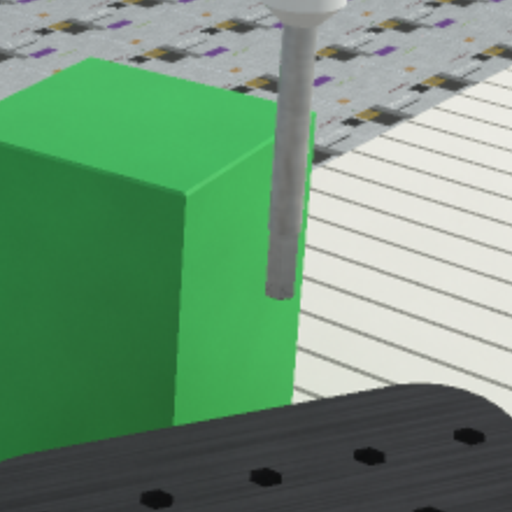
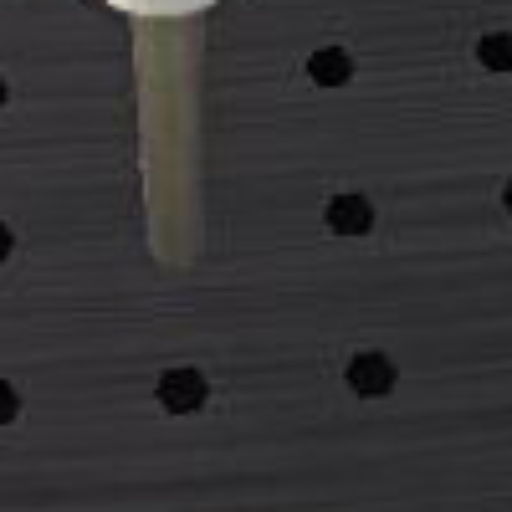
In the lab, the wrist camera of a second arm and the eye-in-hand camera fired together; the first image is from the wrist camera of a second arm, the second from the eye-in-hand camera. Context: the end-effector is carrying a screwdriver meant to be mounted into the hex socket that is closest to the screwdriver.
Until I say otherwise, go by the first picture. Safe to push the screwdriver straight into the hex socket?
Yes. It's lined up and straight, so guide it straight in.
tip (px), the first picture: (279, 294)
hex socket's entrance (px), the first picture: (265, 477)
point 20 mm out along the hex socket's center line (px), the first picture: (275, 355)
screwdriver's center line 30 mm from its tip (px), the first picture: (295, 90)
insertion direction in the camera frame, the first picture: [-0.03, 0.92, 0.39]
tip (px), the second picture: (176, 248)
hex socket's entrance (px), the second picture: (182, 390)
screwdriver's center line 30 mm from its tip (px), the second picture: (167, 47)
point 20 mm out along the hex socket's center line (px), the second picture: (178, 297)
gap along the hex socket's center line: 29 mm
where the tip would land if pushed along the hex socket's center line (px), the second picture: (183, 392)
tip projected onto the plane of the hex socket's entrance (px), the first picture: (265, 476)
